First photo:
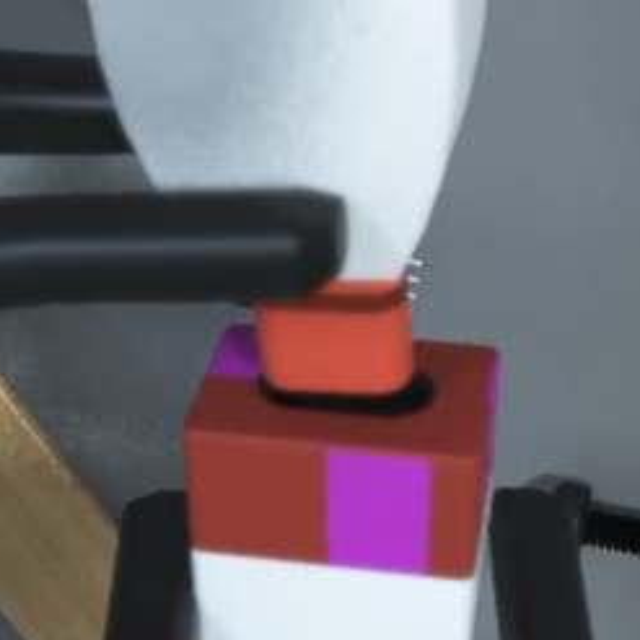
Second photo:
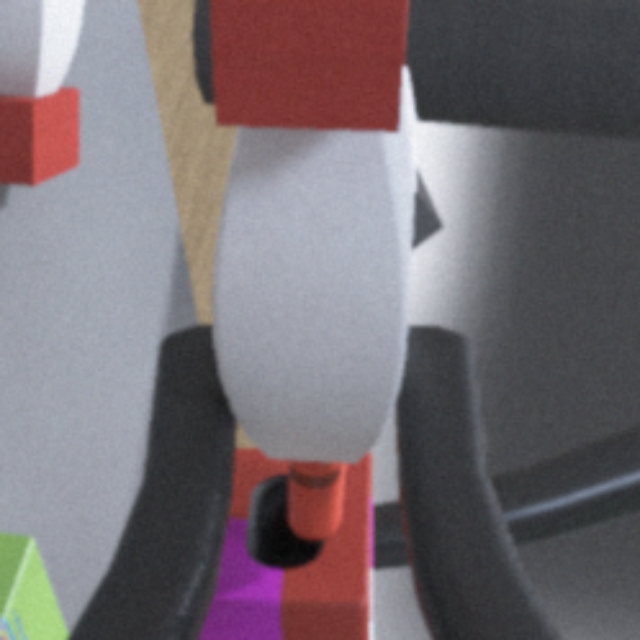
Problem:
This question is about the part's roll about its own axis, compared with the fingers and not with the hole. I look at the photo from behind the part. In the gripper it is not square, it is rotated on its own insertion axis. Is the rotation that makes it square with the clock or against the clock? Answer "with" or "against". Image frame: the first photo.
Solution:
against
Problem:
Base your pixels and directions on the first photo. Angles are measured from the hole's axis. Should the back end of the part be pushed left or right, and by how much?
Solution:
Right, 5°
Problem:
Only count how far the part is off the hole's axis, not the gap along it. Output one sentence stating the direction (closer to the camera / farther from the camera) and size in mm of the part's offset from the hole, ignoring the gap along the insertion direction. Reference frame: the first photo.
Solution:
The part is 3 mm closer to the camera.
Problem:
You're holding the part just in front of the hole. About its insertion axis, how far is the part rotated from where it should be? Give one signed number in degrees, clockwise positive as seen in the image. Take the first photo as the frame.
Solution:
+2°
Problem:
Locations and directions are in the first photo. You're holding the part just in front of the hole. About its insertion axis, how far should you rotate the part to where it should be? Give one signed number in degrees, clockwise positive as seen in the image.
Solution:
-2°
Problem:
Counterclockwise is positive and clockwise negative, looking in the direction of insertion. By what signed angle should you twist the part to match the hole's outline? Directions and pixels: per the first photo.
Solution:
+2°
